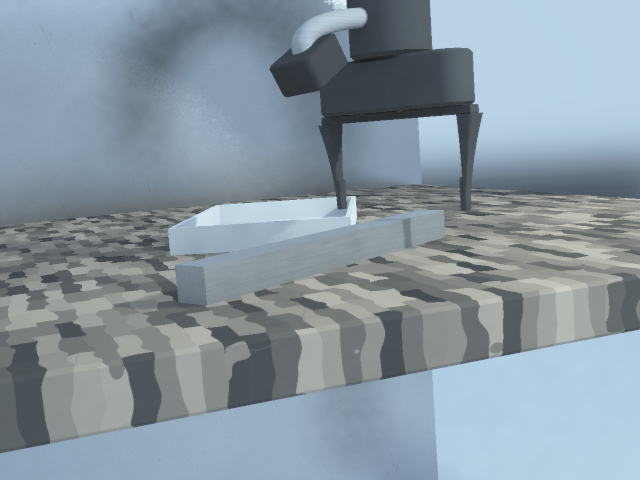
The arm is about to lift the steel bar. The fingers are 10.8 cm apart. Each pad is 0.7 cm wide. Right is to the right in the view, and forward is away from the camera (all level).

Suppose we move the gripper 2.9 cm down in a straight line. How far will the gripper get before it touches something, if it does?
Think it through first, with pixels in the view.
Path of the gripper's tip: (400, 209) to (402, 248)
Height above the table: 2.6 cm to -0.4 cm
After 0.6 cm, a finger hits the tray at (346, 214).
Answer: About 0.6 cm
